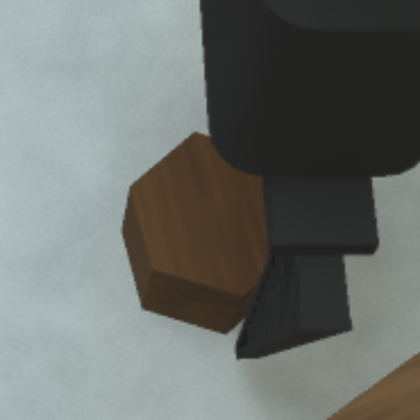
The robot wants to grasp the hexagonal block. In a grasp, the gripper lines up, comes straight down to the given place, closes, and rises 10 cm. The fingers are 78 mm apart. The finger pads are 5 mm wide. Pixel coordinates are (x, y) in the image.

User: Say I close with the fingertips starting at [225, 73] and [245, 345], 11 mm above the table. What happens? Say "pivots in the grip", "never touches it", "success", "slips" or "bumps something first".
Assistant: success
